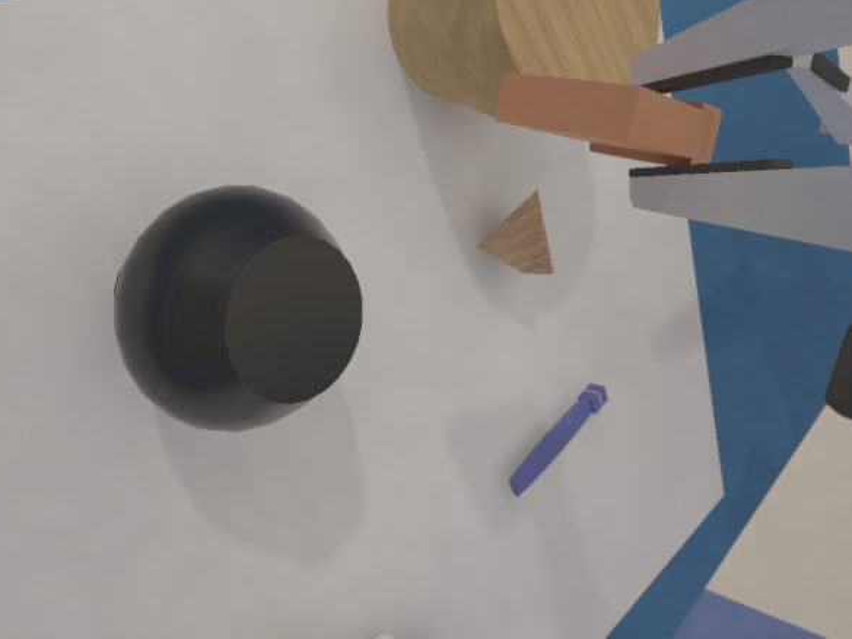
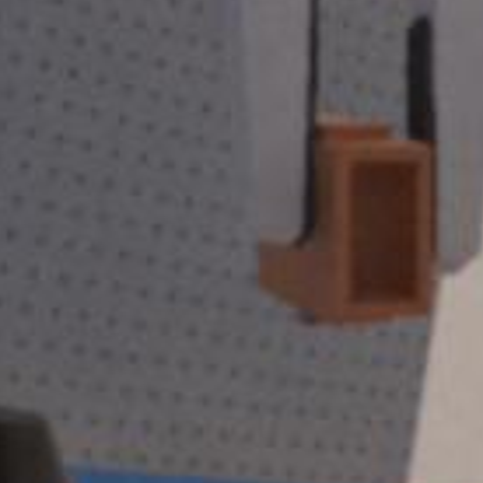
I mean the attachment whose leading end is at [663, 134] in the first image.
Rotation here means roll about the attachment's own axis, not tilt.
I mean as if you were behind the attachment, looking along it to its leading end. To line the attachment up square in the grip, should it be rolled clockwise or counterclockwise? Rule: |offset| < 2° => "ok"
Counterclockwise

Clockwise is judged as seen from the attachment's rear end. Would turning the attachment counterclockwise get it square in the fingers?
Yes

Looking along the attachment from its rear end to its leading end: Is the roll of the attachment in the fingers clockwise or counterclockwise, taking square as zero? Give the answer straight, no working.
Clockwise
